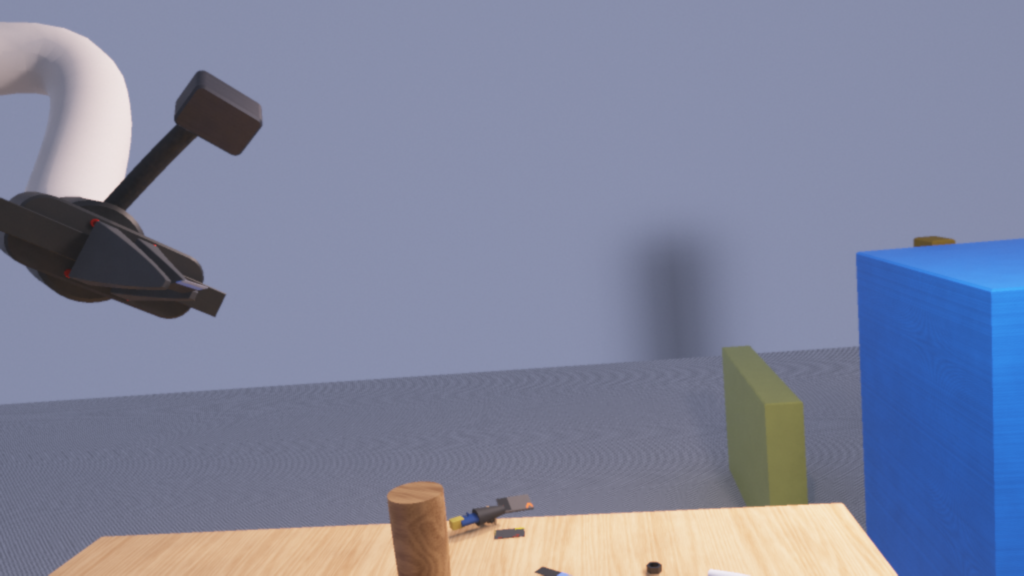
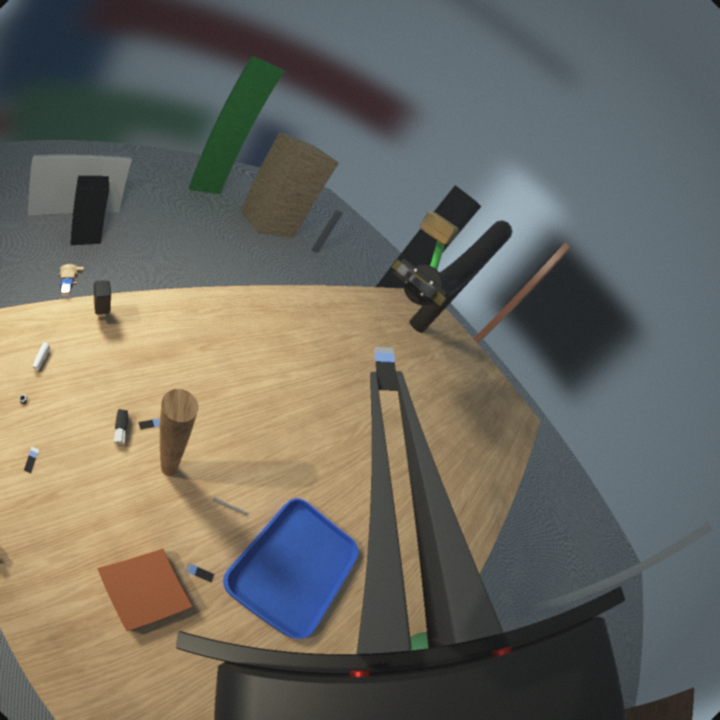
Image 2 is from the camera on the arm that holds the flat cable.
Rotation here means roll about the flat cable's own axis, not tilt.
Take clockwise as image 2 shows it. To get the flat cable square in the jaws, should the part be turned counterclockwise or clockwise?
counterclockwise
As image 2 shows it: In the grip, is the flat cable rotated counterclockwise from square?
no
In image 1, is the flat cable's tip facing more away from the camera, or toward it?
toward
